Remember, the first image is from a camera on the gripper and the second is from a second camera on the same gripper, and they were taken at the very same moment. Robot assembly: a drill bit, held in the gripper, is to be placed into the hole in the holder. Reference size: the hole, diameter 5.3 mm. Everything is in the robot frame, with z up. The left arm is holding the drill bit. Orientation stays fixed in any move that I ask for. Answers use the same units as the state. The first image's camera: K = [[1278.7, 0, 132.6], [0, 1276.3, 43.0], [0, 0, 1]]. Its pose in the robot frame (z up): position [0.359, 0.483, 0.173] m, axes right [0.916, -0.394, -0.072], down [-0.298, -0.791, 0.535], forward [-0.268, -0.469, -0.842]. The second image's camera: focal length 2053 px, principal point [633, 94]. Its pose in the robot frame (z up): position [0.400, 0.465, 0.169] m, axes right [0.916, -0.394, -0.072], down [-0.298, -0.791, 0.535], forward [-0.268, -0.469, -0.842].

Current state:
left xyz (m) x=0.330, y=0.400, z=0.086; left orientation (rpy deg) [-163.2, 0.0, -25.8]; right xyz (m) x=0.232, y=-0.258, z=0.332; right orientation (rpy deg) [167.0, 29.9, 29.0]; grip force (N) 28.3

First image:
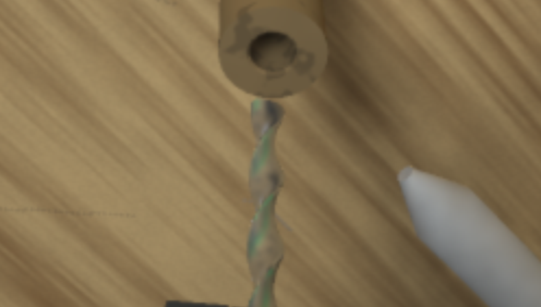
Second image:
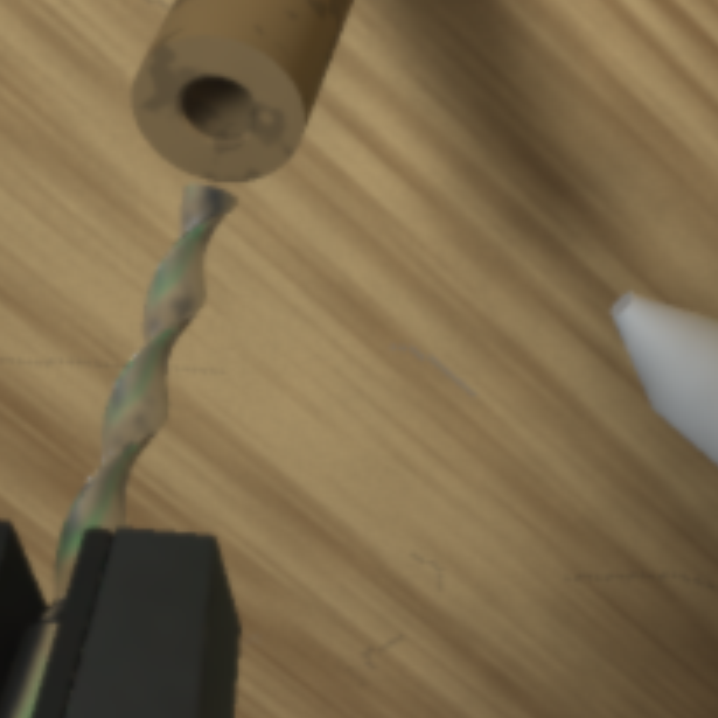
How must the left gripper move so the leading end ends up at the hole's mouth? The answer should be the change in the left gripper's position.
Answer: x=0.002, y=0.005, z=-0.003
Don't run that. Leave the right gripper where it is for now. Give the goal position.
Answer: x=0.232, y=-0.258, z=0.332
